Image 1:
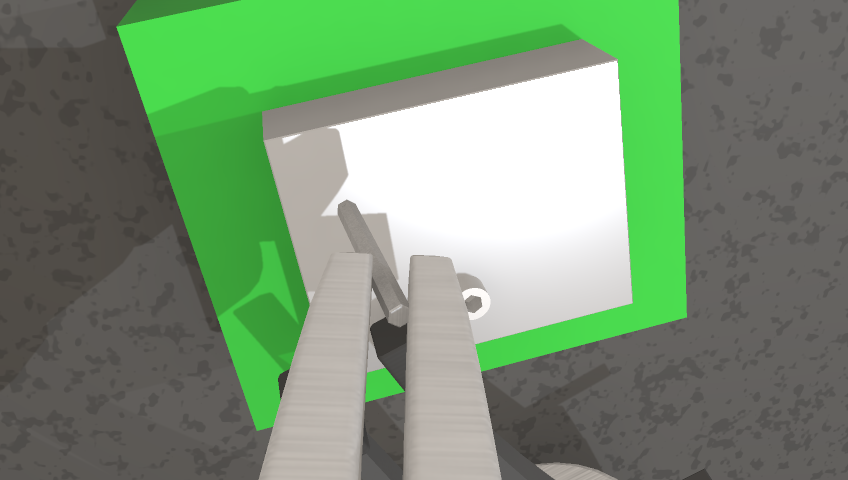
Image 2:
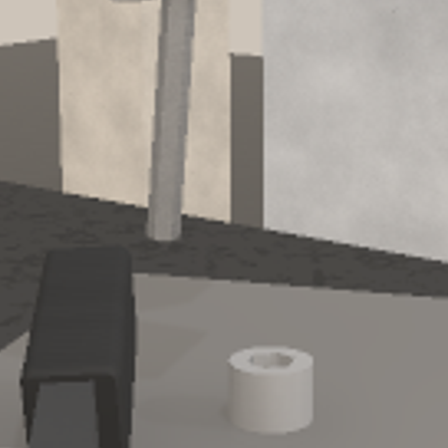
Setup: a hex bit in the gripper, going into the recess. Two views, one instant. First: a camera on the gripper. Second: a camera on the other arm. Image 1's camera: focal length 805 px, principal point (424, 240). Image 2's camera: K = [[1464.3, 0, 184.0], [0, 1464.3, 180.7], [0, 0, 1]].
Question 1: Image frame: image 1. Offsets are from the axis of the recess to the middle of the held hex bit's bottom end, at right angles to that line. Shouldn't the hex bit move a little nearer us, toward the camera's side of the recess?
No

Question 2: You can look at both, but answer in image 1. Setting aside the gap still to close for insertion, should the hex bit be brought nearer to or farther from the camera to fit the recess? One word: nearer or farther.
farther

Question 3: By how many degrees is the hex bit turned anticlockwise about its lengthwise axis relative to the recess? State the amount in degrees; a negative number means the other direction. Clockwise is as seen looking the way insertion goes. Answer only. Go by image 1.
-13

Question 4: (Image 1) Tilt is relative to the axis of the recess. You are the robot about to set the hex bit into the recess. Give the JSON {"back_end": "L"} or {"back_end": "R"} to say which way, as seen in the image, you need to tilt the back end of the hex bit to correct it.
{"back_end": "L"}

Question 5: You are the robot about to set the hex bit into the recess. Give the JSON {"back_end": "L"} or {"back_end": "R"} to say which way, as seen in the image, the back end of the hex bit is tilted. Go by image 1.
{"back_end": "R"}
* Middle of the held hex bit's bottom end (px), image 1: (346, 208)
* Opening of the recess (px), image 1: (472, 304)
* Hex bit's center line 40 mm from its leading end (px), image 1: (395, 306)
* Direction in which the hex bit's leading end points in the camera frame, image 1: [-0.27, -0.41, 0.87]
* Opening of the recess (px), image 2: (271, 360)
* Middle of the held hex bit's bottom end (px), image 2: (163, 238)
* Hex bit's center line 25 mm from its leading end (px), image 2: (176, 31)
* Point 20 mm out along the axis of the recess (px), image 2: (271, 156)
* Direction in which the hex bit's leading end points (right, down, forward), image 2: [-0.07, 0.97, 0.24]
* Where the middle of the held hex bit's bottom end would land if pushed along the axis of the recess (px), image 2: (163, 262)
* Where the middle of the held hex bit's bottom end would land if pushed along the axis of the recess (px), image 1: (344, 202)

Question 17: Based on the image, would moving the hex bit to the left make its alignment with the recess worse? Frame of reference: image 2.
Yes
